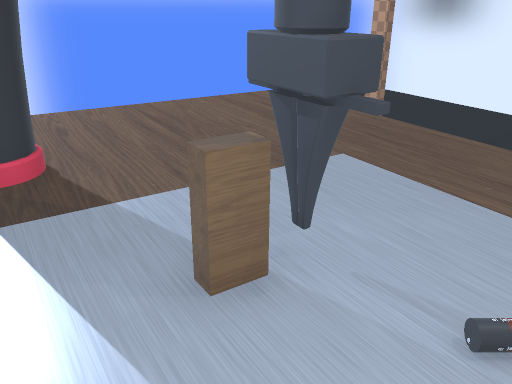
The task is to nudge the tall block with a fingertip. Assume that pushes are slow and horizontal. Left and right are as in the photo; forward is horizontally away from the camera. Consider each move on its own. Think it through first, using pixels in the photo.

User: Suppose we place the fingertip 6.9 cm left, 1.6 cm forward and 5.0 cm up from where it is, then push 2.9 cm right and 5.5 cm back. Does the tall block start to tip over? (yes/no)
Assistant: Center of mass: [230, 213]
Path: [195, 144] to [237, 174]
The push is 7.1 cm up, and the edge of the base is 1.1 cm past the center of mass.
Tipping takes table friction over about 0.2, and most tables have more.
Answer: yes

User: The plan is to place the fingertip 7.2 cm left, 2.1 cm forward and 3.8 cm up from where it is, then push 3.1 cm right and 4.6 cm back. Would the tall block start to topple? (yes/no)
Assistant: Center of mass: [230, 213]
Path: [193, 160] to [236, 186]
The push is 5.8 cm up, and the edge of the base is 1.1 cm past the center of mass.
Tipping takes table friction over about 0.2, and most tables have more.
Answer: yes

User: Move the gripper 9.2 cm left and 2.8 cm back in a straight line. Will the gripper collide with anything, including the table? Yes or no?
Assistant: Path of the gripper's tip: [300, 225] to [153, 246]
Height above the table: 2.0 cm to 2.0 cm
After 2.7 cm, a finger hits the tall block at [255, 133].
Answer: Yes
